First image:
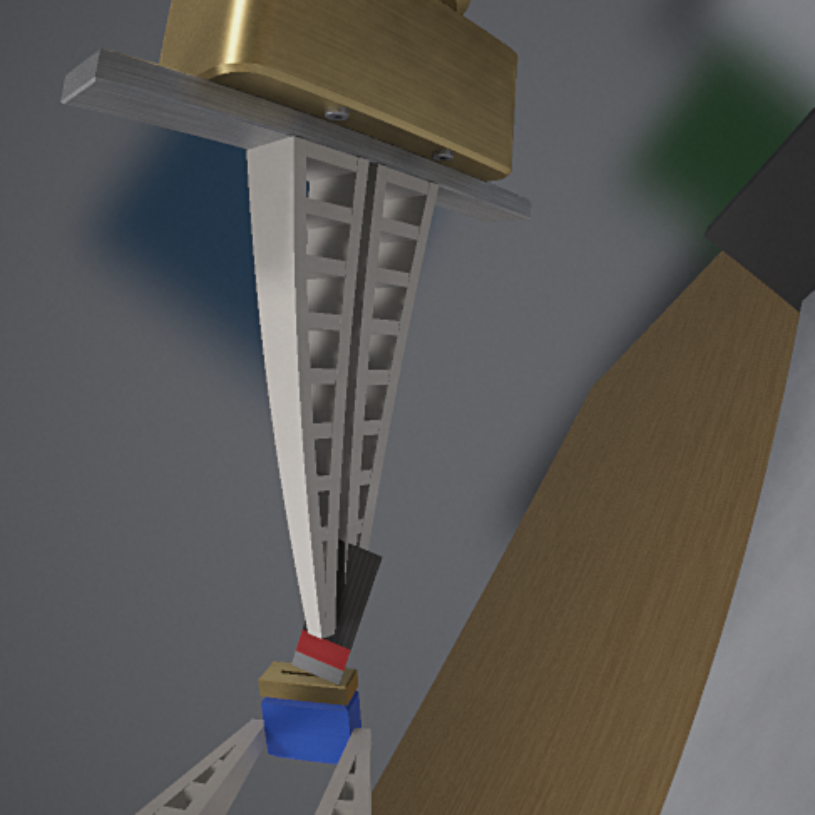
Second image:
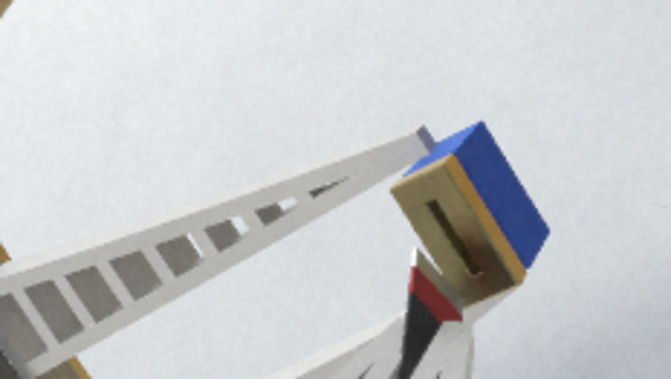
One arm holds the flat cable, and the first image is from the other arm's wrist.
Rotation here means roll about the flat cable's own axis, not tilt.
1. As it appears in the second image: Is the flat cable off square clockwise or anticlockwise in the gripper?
anticlockwise
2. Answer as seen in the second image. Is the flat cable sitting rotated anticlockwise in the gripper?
yes
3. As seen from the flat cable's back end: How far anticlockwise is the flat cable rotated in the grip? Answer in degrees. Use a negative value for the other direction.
28
